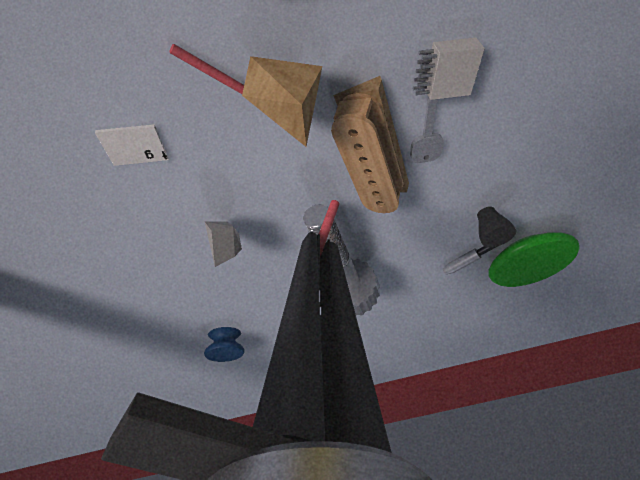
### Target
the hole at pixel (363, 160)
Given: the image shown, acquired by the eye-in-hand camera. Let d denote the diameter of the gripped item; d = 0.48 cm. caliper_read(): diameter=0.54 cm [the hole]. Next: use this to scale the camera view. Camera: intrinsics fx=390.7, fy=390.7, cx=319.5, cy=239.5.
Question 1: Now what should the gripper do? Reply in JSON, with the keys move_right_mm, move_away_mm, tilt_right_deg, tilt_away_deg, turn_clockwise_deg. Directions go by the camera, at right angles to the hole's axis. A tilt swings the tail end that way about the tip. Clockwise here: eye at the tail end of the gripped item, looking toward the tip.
{"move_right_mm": 7.9, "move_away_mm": 8.2, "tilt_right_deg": 2, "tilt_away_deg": -1, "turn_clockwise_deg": 0}
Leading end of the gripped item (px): (335, 202)
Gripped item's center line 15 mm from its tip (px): (326, 225)
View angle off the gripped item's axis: 58°
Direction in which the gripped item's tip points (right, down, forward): [0.31, -0.84, 0.44]
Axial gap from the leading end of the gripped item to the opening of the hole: 39.0 mm
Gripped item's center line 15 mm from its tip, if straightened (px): (327, 225)
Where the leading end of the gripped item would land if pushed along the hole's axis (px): (353, 147)
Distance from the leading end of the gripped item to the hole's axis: 11.4 mm
